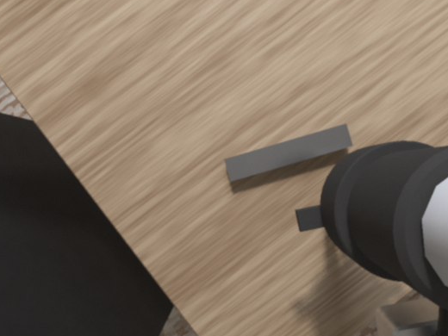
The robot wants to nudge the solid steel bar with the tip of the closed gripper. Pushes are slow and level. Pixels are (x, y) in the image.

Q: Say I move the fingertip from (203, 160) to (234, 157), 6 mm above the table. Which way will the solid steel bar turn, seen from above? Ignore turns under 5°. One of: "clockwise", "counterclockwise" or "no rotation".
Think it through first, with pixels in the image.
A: In the image, it goes mostly right.
The center of mass is at (287, 152).
The push's line passes through the center of mass.
Pushing right, through the center of mass, slides it with almost no turn.
Answer: no rotation
